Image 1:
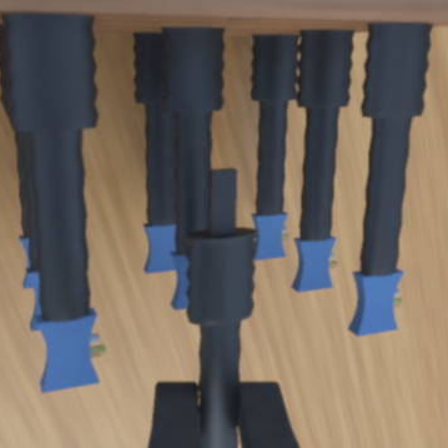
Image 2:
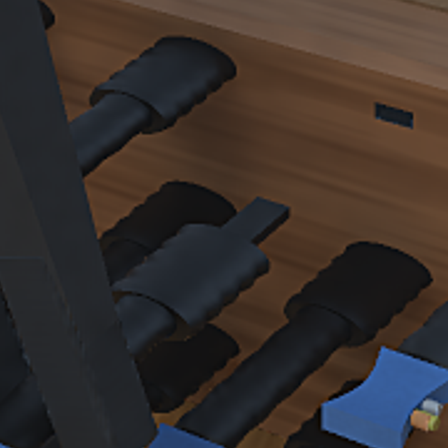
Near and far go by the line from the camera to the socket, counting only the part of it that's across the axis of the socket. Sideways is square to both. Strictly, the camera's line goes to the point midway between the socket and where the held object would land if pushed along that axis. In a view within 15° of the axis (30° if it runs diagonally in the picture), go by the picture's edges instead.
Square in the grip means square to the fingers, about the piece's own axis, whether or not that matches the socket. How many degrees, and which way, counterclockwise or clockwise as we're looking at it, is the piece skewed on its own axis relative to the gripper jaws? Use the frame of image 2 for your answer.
19 degrees clockwise

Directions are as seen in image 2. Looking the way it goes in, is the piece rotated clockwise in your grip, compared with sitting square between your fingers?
Yes

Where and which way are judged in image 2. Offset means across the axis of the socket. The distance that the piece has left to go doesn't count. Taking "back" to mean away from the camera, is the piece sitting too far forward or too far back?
too far back

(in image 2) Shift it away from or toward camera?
Toward

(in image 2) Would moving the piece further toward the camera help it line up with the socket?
Yes
